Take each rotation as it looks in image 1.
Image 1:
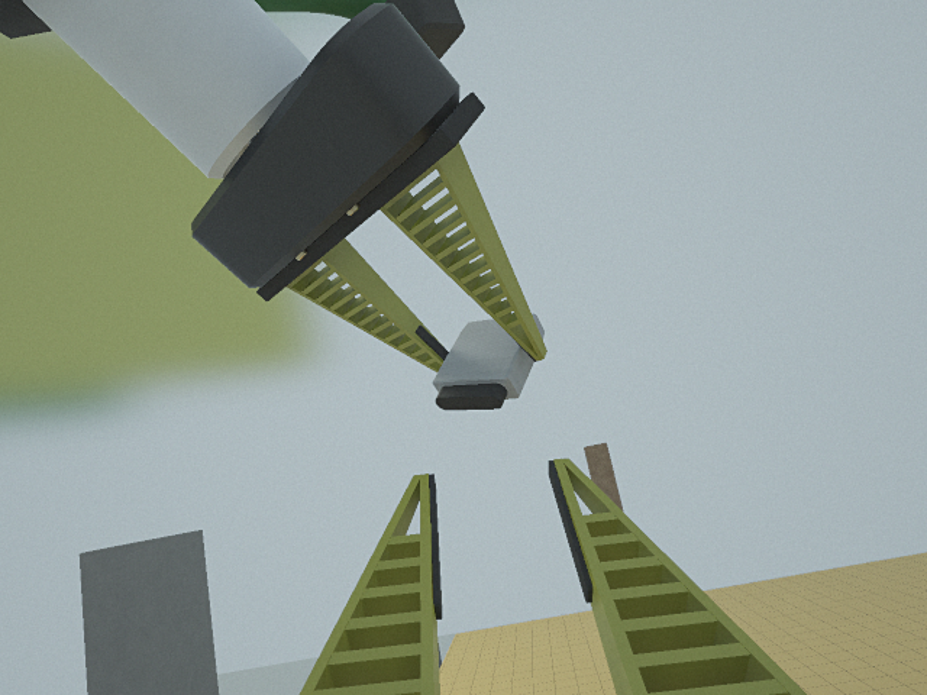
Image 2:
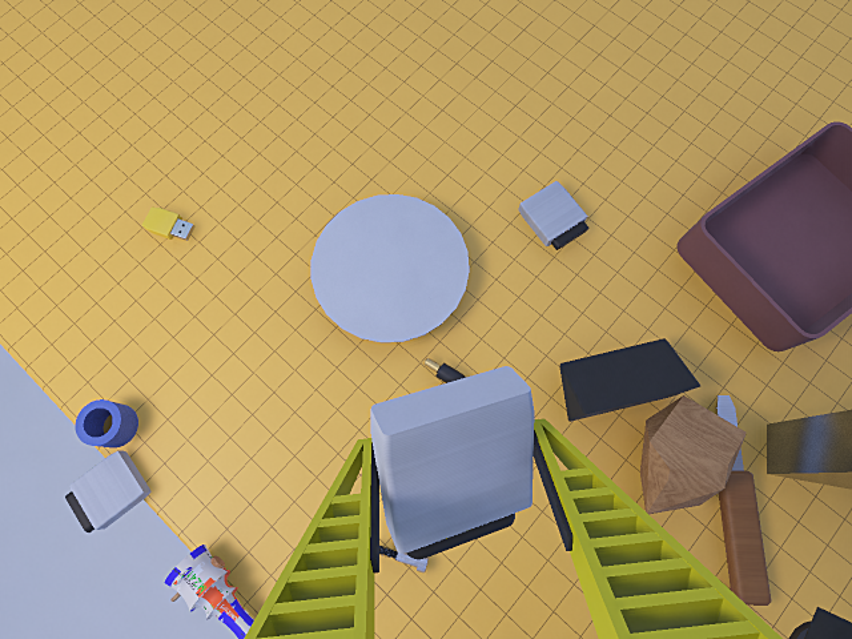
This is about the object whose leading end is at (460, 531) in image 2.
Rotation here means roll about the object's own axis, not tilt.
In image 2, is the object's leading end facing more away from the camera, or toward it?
away

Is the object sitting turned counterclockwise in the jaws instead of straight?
no
